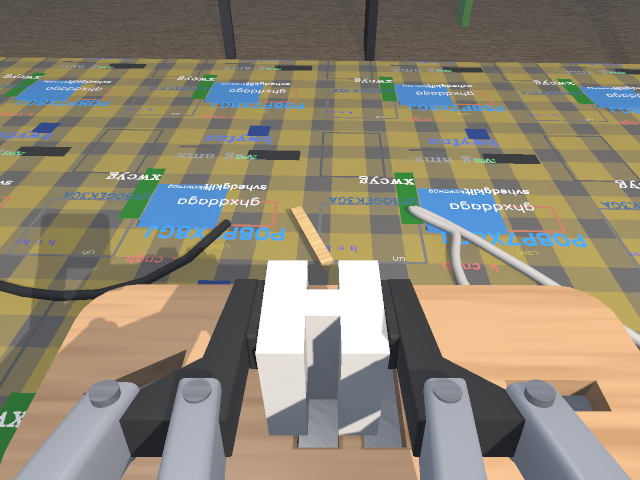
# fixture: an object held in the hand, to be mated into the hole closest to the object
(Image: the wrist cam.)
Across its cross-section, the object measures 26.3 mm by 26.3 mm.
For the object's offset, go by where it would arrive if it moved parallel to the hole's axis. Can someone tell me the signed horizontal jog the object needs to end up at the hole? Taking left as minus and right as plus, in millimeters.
+7.2 mm

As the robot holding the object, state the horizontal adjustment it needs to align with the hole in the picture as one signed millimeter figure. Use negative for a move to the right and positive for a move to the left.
-7.2 mm

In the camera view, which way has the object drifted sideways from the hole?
To the left
